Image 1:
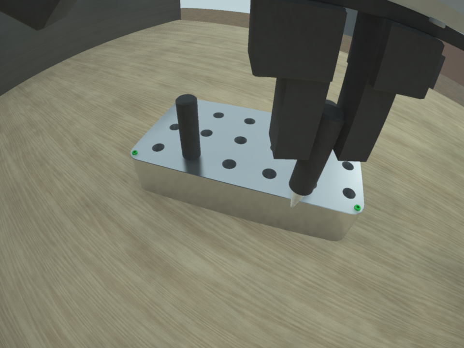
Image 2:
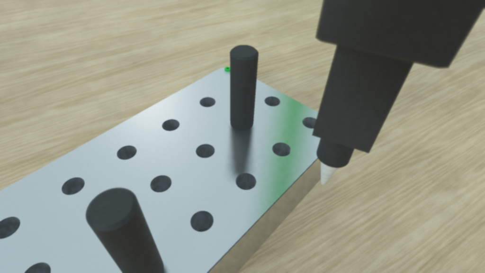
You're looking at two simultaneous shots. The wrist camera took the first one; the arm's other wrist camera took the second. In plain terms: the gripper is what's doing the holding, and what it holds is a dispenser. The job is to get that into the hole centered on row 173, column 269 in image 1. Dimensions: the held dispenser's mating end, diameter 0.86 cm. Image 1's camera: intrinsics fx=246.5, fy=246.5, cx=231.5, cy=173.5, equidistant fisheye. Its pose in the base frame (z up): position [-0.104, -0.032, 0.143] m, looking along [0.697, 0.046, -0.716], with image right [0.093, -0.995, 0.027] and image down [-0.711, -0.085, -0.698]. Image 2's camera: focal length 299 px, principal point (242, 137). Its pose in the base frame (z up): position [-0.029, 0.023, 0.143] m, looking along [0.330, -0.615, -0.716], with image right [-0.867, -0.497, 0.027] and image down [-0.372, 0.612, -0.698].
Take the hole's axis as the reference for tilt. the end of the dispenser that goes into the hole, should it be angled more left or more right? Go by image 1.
right

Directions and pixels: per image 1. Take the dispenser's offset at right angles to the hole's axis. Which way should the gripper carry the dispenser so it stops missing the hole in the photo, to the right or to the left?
It should carry it to the left.

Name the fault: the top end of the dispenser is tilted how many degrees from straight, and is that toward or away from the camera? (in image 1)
1.5 degrees away from the camera

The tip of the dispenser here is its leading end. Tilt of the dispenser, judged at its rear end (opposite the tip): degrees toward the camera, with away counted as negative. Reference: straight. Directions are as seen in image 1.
-1.5°

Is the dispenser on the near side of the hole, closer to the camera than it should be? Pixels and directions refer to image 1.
Yes

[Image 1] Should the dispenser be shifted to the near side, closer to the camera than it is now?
No
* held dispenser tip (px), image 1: (291, 206)
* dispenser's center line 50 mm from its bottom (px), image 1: (324, 129)
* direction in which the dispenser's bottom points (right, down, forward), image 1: [-0.10, 0.70, 0.71]
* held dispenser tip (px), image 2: (322, 183)
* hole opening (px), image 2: (245, 181)
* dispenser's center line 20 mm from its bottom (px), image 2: (335, 149)
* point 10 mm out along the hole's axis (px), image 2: (246, 167)
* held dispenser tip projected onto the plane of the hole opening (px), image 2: (319, 193)
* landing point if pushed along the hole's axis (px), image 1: (289, 214)
